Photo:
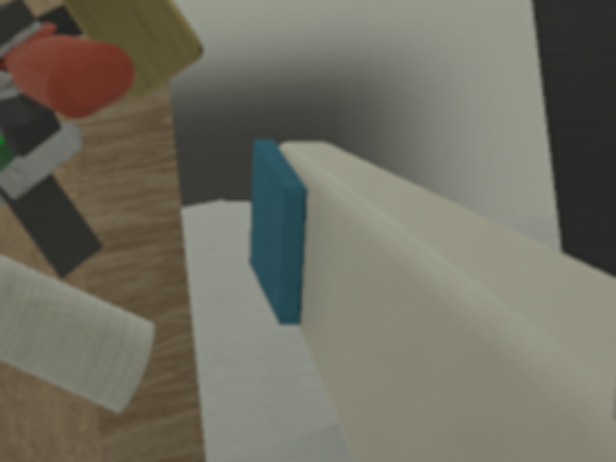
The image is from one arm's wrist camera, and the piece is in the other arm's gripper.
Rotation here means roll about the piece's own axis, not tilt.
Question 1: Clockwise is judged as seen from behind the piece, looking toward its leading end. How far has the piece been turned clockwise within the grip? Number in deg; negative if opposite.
-6
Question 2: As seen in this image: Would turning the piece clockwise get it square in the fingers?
no
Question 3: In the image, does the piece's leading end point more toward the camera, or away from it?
toward
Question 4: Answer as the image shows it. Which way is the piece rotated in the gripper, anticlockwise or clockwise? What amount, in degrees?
6 degrees clockwise
